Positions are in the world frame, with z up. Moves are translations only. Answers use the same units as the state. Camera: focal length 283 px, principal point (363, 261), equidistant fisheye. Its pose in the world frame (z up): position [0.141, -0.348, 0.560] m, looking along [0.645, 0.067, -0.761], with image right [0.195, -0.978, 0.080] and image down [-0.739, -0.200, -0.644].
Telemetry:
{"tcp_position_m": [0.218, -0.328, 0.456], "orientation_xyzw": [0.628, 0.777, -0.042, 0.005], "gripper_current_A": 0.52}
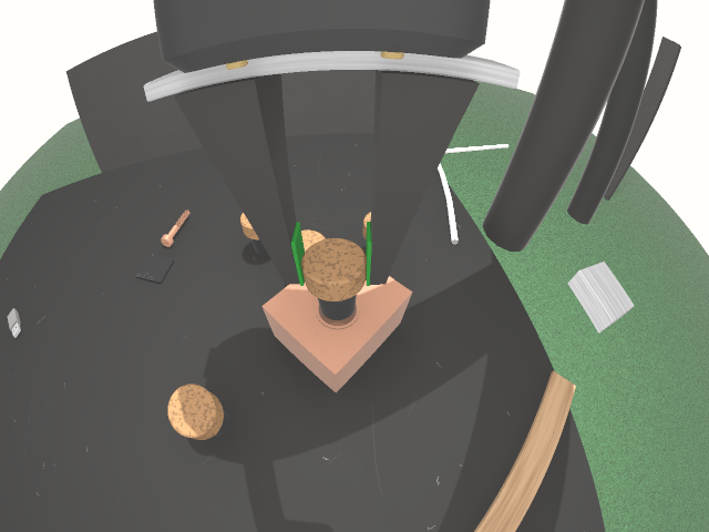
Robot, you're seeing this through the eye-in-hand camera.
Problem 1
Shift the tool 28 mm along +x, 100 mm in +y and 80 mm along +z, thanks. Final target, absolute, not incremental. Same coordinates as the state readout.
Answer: [0.246, -0.228, 0.536]
